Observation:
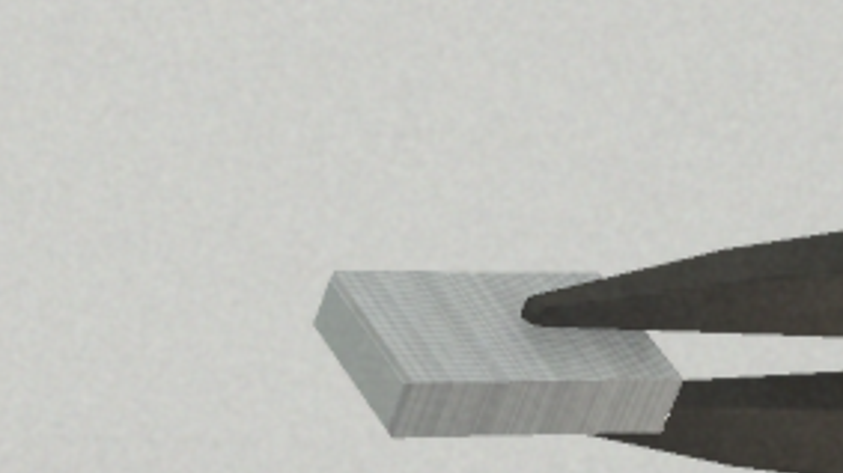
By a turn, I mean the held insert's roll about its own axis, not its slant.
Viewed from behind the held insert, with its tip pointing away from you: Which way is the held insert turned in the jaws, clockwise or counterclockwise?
counterclockwise

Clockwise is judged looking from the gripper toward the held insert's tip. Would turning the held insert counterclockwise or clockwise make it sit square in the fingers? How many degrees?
clockwise, 16.5°

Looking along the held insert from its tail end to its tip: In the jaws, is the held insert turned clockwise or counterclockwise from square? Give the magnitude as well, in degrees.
counterclockwise, 16.5°

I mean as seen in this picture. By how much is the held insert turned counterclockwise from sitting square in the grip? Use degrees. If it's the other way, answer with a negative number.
-16.5
